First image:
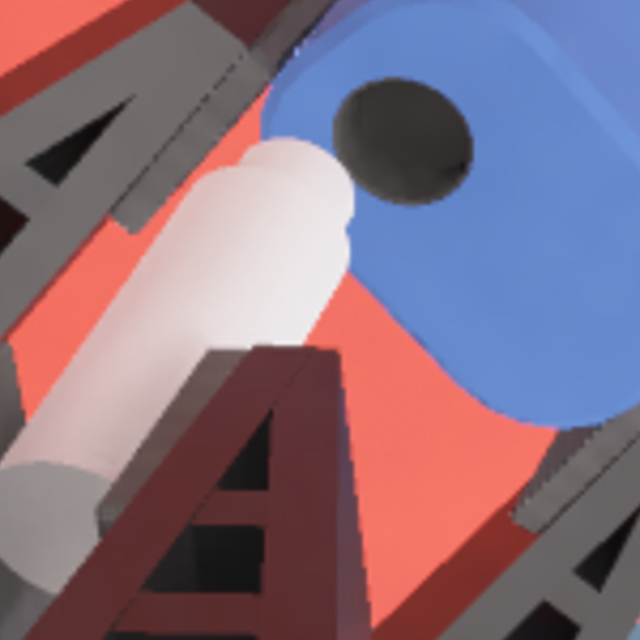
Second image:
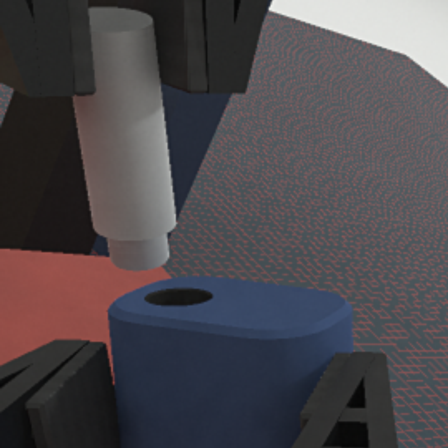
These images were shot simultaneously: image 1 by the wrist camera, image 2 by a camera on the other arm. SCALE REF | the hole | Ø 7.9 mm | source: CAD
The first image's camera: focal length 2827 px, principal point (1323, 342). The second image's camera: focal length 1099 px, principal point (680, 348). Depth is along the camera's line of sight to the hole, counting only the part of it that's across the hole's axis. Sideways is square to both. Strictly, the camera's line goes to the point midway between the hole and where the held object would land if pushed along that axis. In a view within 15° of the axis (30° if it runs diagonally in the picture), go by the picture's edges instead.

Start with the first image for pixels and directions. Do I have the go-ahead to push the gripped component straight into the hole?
No. Swing the gripped component's back end 7 deg right and 11 deg up in the image, pivoting on its tip. Move the gripped component 4.7 mm right. Then guide it straight in.
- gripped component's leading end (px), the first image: (298, 184)
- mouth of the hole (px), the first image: (403, 142)
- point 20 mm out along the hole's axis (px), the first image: (310, 282)
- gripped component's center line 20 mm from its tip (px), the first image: (162, 395)
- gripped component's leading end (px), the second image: (140, 258)
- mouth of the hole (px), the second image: (179, 296)
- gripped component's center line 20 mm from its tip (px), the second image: (120, 112)
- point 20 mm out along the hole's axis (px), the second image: (168, 148)
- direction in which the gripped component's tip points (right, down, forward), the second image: [-0.13, 0.84, 0.52]
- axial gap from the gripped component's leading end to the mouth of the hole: 6.0 mm
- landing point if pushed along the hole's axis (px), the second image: (143, 302)
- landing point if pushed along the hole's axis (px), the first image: (326, 146)

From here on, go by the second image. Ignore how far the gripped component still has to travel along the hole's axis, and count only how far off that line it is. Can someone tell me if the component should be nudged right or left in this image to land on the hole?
It should be nudged right.

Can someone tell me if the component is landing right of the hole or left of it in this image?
It's landing left of it.
